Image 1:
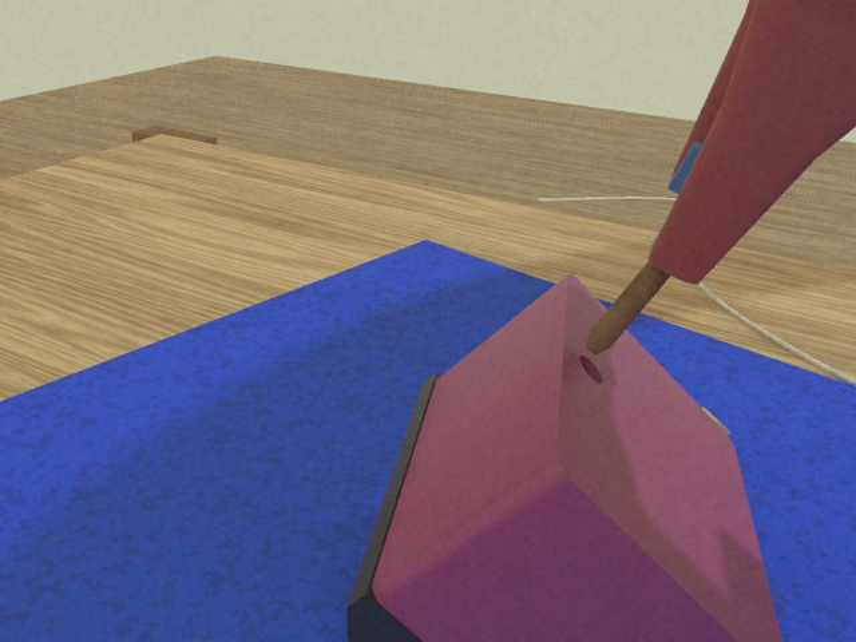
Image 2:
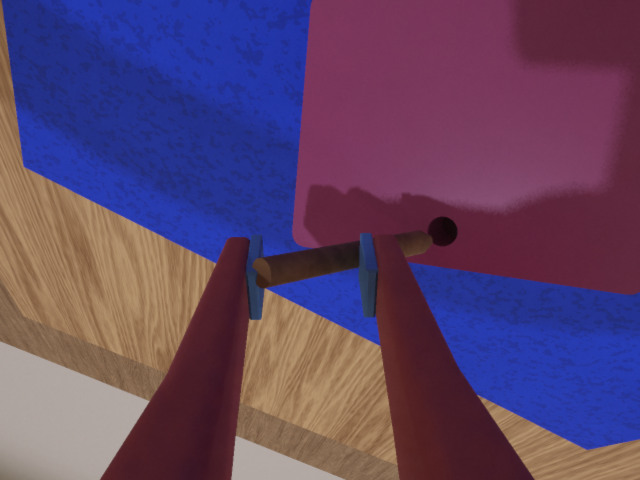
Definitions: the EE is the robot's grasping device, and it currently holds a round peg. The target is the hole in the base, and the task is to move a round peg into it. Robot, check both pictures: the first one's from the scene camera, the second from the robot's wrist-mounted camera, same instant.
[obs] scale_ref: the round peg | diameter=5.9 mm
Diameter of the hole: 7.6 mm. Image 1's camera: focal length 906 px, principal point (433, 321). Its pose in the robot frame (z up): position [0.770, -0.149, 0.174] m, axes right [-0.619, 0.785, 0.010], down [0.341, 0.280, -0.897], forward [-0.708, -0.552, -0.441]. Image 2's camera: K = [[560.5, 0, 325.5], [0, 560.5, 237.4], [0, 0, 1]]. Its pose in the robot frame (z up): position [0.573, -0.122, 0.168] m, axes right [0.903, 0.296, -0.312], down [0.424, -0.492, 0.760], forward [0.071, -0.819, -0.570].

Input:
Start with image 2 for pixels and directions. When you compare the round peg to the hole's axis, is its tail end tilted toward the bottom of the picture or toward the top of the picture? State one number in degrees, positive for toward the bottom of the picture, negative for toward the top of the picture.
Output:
2

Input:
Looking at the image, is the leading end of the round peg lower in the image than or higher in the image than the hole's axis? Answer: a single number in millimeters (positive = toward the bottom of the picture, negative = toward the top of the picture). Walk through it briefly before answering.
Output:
Leading end at (427, 240), hole at (442, 231)
Gap along the axis ≈ 2.0 mm
Pushed straight in, it lands at (428, 239)
Its miss has a component of 8.5 px toward the bottom of the picture
Scale that way ≈ 3.9 px/mm
Offset = 8.5 / 3.9 = 2.2 mm
Final answer: 2.2

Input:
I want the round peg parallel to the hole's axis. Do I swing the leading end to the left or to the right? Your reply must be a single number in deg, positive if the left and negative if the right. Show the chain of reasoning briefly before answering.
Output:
Leading end at (427, 240)
50 mm back along its center line: (273, 270)
If it were straight, that would be at (374, 270)
The difference has a component of 109.9 px to the left
At about 5.17 px/mm, that's 109.9 / 5.17 = 21.3 mm
Its tail end leans asin(21.3 / 50) = 25° that way, so its leading end points to the right
Final answer: 25
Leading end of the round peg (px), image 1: (590, 350)
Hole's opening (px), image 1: (591, 369)
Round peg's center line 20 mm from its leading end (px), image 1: (648, 281)
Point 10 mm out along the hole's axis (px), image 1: (626, 343)
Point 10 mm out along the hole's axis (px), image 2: (435, 235)
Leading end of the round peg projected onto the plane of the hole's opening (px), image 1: (584, 355)

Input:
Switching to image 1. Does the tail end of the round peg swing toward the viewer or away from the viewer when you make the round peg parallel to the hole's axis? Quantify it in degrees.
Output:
Toward, 22°

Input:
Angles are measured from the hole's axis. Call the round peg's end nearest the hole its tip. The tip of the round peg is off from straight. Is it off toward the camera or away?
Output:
toward
